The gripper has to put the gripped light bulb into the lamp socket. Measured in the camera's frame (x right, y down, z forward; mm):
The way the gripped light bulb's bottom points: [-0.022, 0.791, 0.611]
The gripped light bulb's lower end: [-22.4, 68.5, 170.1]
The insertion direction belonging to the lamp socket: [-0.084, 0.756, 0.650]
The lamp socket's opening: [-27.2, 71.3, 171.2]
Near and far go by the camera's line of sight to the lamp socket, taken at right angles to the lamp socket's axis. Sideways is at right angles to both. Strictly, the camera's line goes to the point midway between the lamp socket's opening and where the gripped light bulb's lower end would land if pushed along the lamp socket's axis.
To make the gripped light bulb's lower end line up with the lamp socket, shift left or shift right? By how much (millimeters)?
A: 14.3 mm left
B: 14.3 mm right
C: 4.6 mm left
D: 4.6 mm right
C
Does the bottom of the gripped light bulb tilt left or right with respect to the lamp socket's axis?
Right
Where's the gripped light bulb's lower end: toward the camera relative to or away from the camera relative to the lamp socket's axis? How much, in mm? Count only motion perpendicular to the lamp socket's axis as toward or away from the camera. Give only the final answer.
Away, 0.5 mm
